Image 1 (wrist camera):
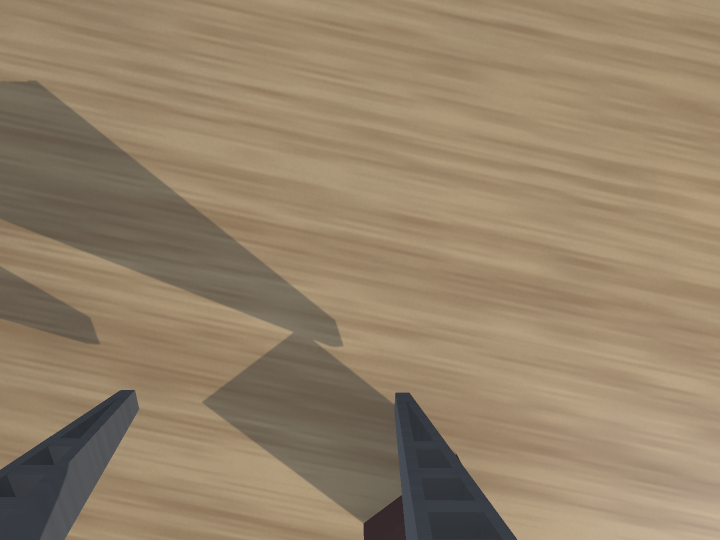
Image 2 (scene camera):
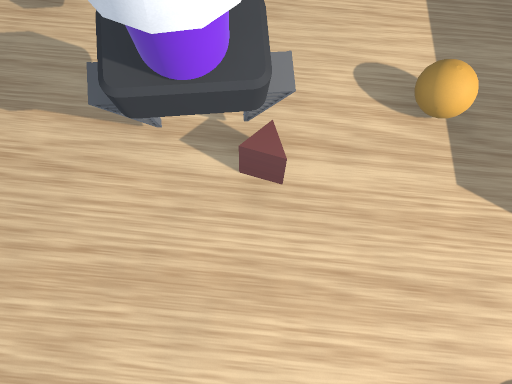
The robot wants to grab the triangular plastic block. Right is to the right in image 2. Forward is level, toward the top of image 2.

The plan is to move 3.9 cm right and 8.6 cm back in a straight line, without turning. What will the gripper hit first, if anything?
The triangular plastic block
